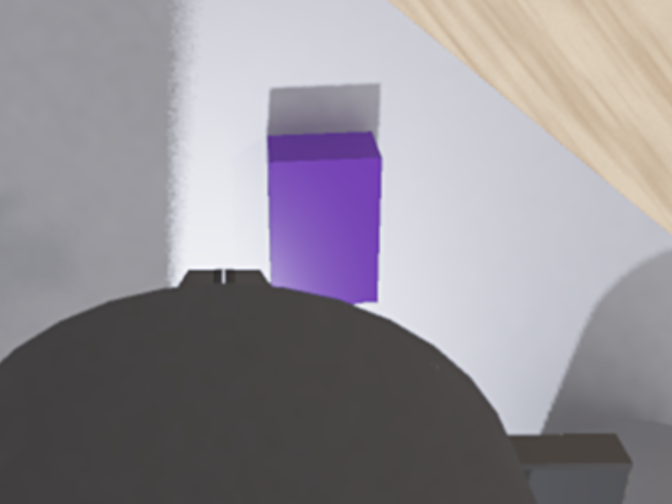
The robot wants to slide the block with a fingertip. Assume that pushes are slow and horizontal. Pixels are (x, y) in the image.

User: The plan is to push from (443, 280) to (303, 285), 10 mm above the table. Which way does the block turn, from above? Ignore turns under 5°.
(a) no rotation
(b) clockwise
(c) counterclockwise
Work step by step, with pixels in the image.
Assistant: In the image, it goes mostly left.
The center of mass is at (322, 219).
The push's line passes below the center of mass.
Pushing left, below the center of mass, turns it clockwise.
Answer: b
